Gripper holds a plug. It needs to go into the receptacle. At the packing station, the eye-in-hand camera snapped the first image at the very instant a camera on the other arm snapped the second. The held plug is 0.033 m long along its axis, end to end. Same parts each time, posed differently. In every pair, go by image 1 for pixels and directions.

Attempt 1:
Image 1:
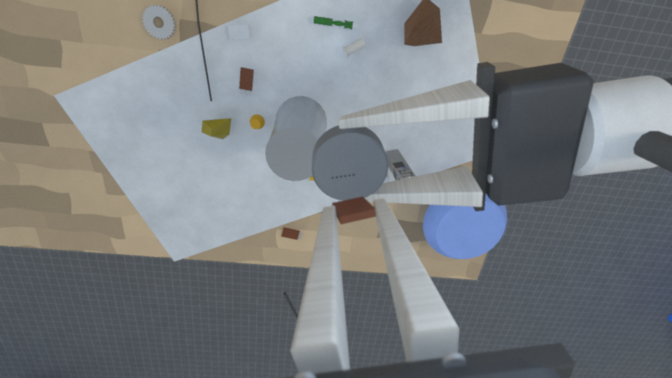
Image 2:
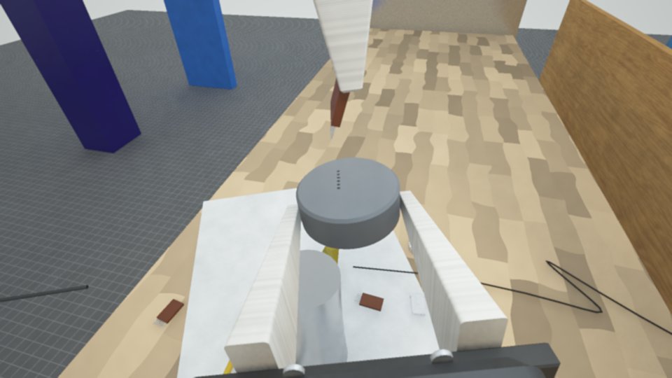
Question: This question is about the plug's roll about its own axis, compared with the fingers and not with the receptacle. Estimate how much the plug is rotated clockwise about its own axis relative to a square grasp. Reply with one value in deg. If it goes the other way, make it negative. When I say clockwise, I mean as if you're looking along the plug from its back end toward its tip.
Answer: -2
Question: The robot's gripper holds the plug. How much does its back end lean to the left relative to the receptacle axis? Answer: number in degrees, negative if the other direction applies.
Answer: -8
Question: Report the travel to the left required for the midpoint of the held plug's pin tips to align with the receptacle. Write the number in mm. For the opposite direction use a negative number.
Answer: 0.0
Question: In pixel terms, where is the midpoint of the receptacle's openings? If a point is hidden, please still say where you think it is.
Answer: x=343, y=176
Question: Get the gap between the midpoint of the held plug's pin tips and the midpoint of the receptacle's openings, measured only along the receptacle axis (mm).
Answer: 25.4

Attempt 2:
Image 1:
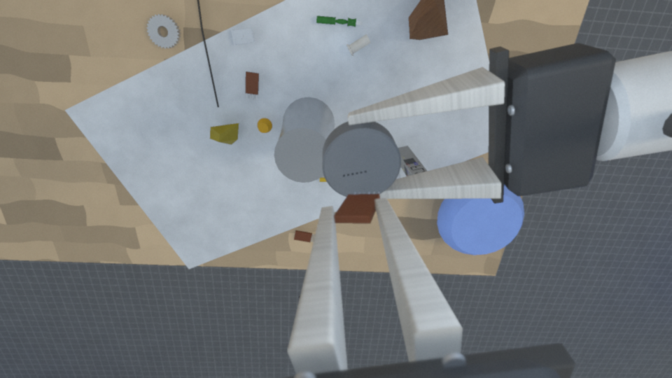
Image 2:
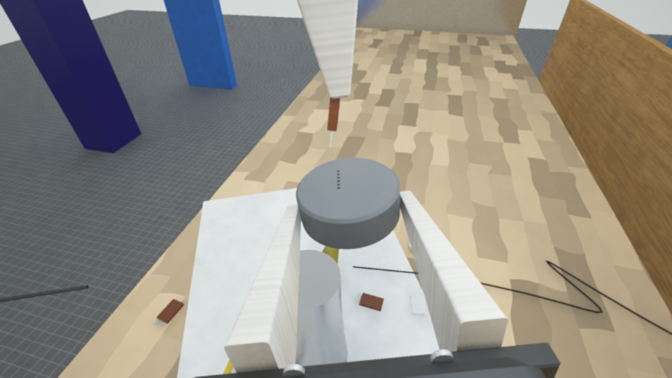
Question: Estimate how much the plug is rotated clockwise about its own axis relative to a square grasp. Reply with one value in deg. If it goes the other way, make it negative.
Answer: 2
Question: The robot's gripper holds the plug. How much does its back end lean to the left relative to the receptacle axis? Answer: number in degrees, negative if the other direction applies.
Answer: 16
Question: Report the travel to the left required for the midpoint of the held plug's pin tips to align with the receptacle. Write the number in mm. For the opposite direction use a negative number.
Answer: 4.5
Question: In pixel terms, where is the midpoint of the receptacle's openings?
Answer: x=354, y=173
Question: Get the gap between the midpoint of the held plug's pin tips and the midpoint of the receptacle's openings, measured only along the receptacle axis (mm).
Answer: 21.1

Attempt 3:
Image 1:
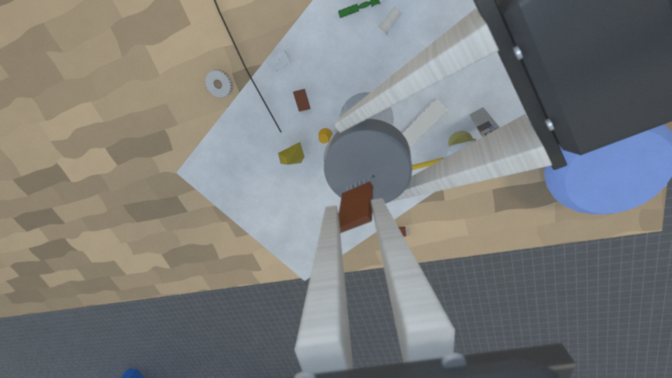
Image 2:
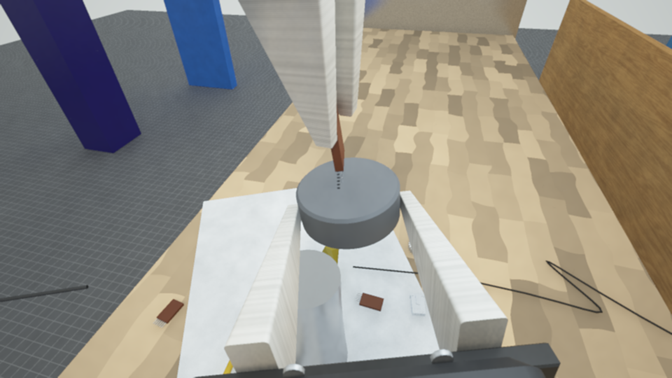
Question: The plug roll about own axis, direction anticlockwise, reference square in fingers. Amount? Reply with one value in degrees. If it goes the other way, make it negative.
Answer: 23
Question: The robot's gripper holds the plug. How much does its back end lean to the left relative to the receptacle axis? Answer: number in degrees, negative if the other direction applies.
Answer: -1
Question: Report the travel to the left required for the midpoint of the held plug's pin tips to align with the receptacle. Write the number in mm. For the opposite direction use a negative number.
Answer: -2.4
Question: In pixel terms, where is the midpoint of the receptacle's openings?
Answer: x=362, y=181
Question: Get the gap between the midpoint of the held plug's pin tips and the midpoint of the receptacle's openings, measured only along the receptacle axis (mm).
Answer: 1.9

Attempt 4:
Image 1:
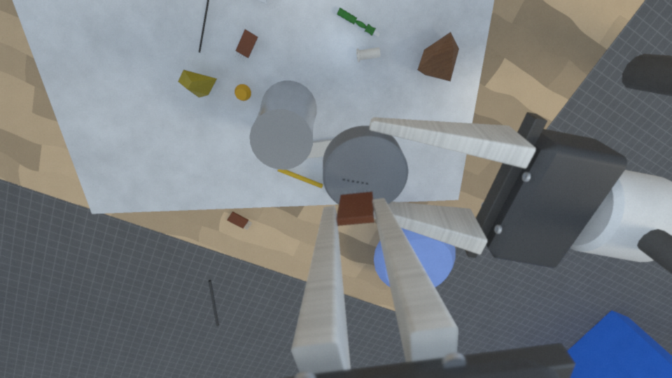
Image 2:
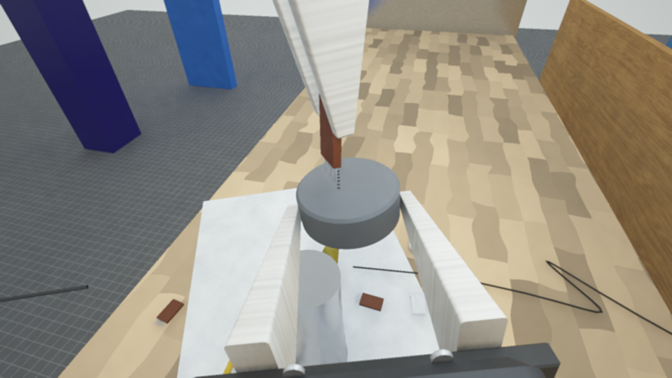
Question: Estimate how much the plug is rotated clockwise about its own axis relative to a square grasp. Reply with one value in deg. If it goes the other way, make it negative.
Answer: 0
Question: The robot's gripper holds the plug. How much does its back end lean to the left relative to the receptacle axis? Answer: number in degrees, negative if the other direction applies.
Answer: 5
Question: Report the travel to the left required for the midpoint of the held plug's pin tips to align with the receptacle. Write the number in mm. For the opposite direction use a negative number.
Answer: 0.2
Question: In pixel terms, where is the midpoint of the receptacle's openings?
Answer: x=355, y=181
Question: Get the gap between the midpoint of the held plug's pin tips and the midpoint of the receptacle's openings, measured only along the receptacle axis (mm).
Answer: 3.8
